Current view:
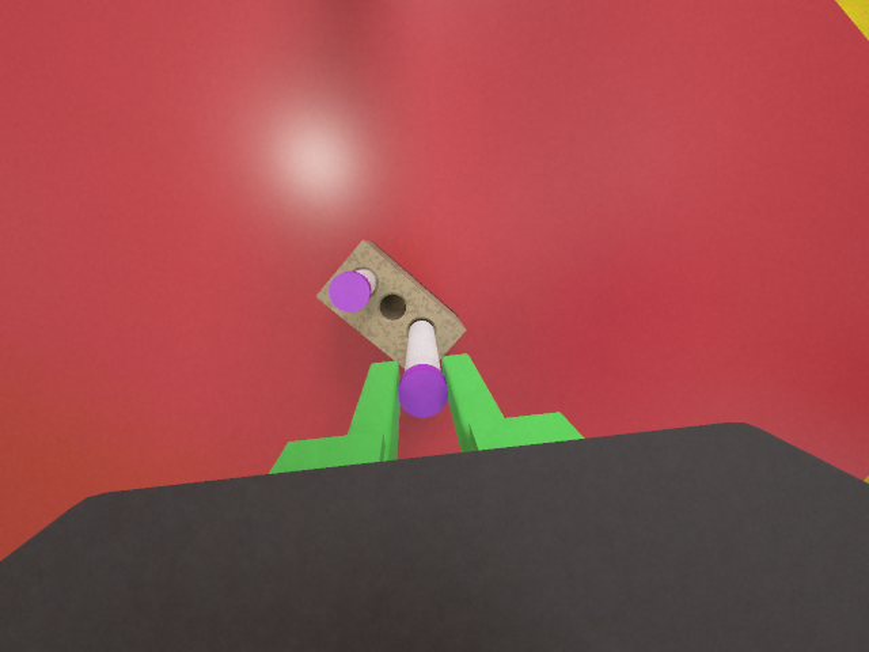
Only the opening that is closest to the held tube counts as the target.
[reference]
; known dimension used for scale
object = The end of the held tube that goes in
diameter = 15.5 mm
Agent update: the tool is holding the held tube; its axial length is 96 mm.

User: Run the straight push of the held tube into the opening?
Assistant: Yes. It's lined up and straight, so guide it straight in.

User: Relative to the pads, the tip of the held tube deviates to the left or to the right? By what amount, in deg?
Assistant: Right, 2°
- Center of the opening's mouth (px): [421, 331]
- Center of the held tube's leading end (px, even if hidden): [421, 332]
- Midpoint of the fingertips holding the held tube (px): [421, 374]
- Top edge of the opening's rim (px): [421, 319]
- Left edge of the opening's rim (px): [408, 332]
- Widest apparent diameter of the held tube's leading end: 23 px
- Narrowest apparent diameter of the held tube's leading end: 22 px
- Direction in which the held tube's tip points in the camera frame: [-0.04, -0.22, 0.98]
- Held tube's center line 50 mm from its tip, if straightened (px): [424, 354]
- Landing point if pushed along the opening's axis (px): [421, 332]
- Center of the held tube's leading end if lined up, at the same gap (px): [421, 332]
